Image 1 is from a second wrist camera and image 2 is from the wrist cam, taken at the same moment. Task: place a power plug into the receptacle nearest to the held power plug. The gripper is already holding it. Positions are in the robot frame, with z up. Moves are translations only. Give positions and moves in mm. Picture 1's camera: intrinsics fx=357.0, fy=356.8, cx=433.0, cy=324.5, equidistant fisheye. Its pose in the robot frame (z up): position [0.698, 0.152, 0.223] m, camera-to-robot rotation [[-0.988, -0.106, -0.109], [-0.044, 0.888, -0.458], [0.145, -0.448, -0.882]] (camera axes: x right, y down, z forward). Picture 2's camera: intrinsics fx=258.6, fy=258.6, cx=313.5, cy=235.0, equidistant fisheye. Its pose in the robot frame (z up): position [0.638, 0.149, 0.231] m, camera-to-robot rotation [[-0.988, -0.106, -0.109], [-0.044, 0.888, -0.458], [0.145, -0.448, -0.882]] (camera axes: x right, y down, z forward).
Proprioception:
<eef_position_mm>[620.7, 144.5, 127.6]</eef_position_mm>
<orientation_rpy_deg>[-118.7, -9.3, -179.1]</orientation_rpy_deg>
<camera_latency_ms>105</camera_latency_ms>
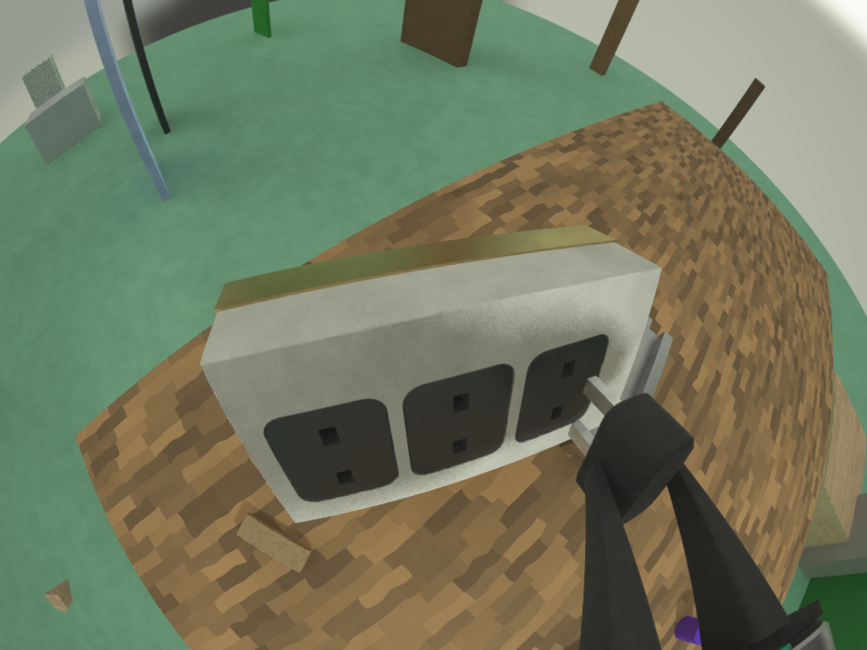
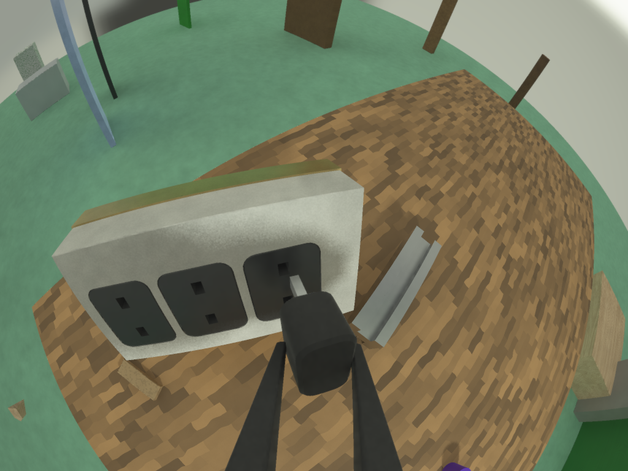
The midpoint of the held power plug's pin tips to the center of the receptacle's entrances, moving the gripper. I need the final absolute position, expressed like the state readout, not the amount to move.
[625.3, 137.9, 122.9]
